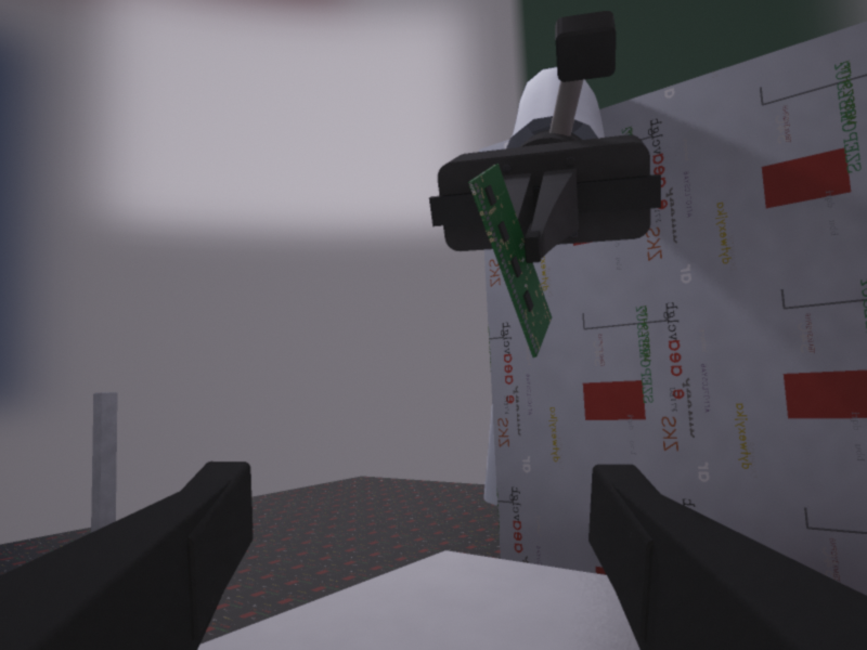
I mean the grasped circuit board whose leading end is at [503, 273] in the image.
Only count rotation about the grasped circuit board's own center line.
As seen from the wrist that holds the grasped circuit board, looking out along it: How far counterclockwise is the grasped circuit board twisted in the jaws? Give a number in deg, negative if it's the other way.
-15
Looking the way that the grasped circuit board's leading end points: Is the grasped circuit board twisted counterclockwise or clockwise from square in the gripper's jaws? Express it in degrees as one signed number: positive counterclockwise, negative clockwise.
-15
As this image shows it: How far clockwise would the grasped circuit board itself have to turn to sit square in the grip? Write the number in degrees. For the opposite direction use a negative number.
15
